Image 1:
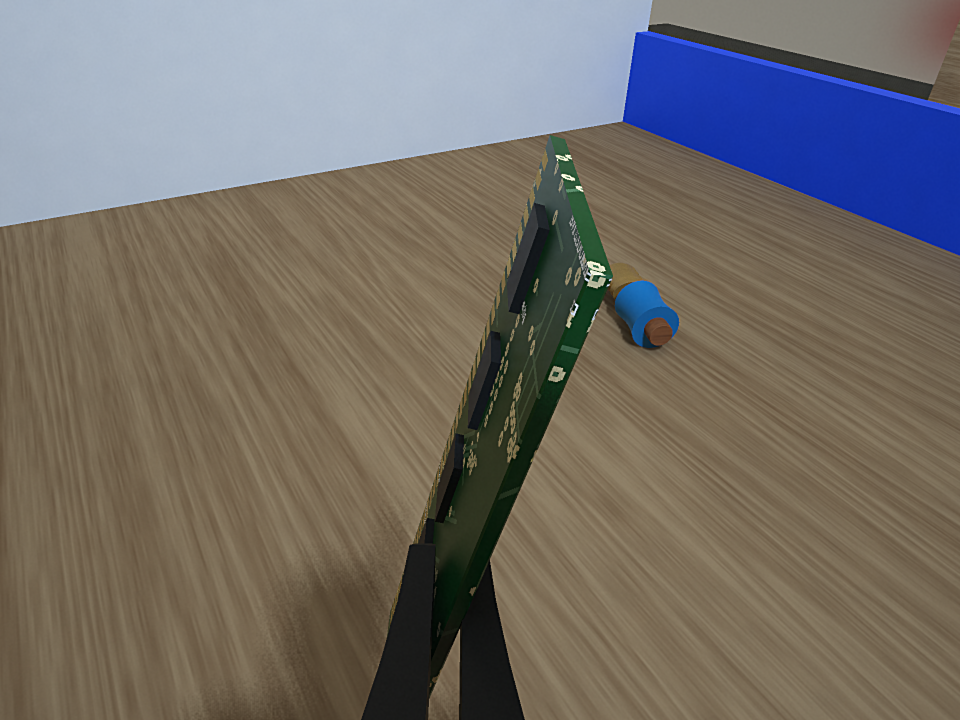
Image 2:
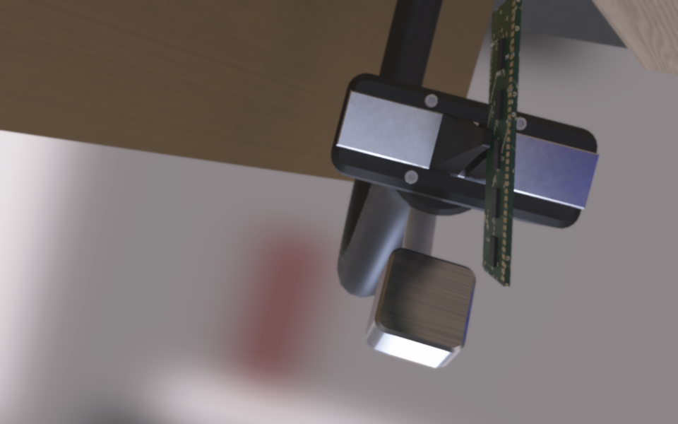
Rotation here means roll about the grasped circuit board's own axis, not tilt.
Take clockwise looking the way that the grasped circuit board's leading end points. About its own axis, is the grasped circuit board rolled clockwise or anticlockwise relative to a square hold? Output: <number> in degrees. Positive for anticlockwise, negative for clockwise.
-13
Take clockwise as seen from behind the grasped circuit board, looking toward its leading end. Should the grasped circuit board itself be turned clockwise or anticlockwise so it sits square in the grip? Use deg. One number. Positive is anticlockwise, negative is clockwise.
+13
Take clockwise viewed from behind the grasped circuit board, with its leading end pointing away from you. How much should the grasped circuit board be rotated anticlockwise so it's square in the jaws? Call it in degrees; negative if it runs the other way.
+13
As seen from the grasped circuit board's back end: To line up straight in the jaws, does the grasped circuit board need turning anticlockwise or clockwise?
anticlockwise
